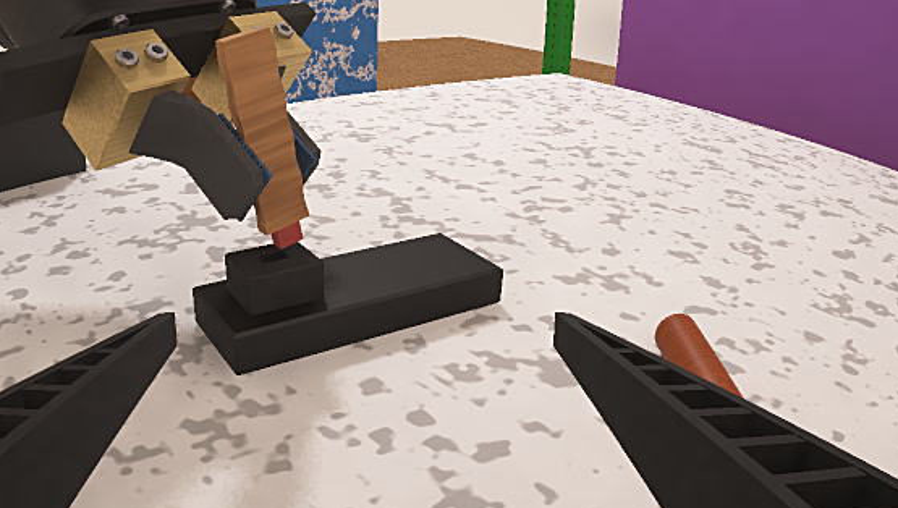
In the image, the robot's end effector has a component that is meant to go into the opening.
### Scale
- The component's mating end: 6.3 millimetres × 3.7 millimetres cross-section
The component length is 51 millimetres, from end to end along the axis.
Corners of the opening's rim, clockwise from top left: (256, 257), (282, 251), (290, 257), (263, 263)
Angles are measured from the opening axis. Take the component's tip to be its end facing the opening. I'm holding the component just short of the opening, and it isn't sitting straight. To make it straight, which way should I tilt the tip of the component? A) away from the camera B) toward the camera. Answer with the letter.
B
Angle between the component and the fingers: 48°
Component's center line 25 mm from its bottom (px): (266, 145)
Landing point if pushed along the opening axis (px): (288, 253)
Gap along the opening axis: 3.1 mm
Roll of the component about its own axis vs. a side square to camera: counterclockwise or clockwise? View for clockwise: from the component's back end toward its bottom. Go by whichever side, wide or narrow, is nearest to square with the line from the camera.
Counterclockwise
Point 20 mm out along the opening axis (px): (270, 177)
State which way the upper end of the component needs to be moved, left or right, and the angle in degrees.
Right, 10 degrees
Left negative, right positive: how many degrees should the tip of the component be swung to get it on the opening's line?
-10°
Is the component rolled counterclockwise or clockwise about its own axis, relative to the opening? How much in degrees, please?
Unclear from this view: probably between 10° clockwise and 19° counterclockwise. A closer look or another angle would help.
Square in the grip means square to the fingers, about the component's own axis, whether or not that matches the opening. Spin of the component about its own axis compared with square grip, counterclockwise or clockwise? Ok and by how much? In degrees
Unclear from this view: probably between 36° clockwise and 7° clockwise. I'd look again from closer, or from another side.
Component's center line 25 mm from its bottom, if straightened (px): (285, 140)
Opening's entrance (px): (273, 257)
